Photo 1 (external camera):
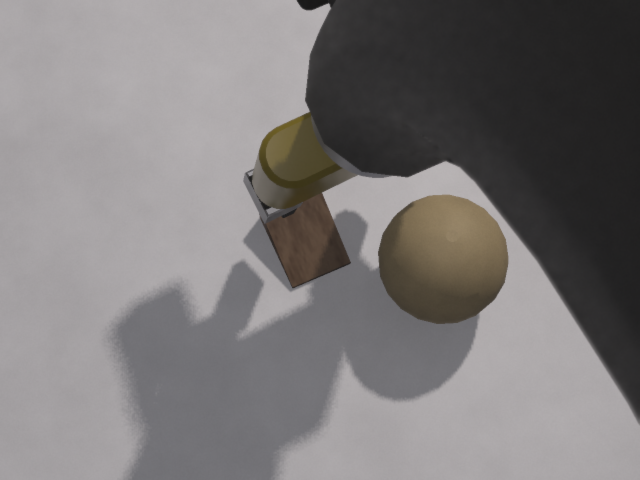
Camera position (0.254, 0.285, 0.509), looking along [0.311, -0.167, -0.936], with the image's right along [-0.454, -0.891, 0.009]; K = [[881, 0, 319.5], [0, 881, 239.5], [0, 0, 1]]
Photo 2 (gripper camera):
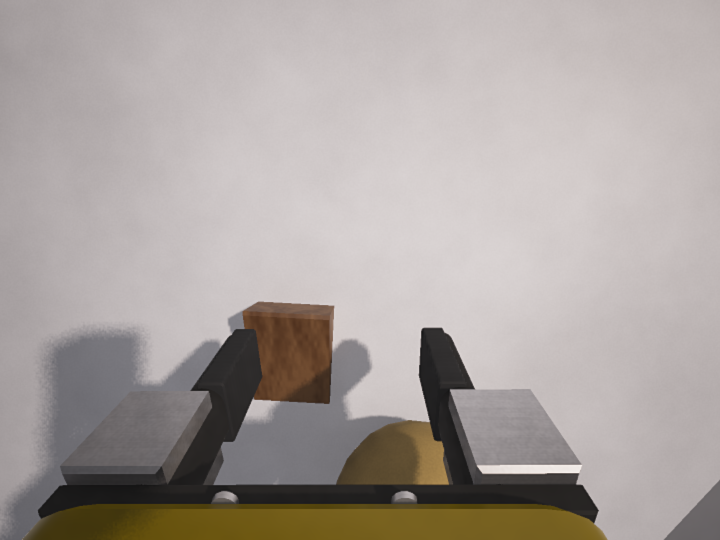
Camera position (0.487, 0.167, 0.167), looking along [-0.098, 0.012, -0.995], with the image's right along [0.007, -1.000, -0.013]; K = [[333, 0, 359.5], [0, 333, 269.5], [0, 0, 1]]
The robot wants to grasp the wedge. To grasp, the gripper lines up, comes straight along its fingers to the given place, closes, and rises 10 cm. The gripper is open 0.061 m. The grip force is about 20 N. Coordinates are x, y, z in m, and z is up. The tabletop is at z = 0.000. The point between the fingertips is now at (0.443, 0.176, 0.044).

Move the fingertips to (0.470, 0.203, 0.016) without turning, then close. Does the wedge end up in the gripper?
No
